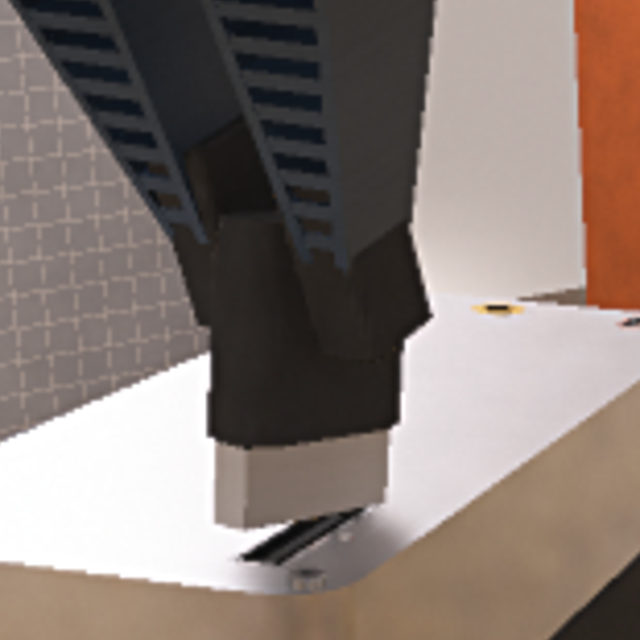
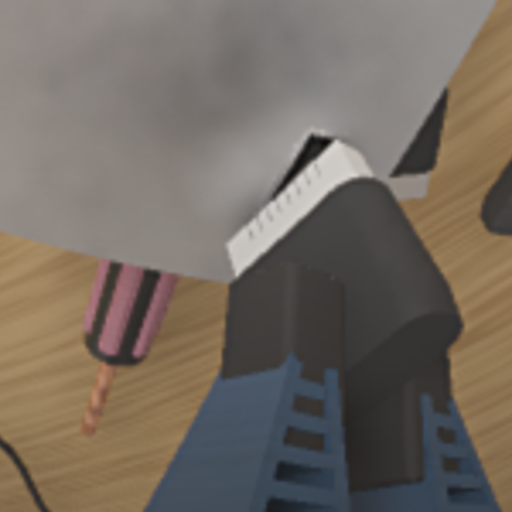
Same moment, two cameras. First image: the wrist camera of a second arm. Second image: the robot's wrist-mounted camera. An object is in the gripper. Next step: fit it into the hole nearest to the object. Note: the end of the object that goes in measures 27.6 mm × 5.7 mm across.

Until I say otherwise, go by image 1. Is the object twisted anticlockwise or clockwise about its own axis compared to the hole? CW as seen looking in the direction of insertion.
Clockwise
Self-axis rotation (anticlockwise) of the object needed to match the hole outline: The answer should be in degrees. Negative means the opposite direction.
+19
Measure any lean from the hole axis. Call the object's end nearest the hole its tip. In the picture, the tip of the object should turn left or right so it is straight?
right
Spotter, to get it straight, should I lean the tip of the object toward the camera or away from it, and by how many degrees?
Away from the camera, 4°
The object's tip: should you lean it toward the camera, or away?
away
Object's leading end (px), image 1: (301, 513)
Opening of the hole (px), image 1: (304, 532)
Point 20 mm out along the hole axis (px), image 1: (303, 388)
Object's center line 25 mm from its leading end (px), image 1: (309, 330)
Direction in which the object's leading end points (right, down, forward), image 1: [-0.08, 0.98, 0.18]
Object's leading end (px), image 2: (292, 200)
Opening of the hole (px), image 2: (291, 195)
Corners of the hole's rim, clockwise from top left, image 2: (309, 132), (344, 140), (274, 250), (241, 245)
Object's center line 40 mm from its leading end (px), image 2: (372, 379)
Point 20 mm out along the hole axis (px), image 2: (319, 281)
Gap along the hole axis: 2.3 mm
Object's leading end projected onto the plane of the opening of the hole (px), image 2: (289, 191)
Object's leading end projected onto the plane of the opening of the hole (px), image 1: (301, 530)
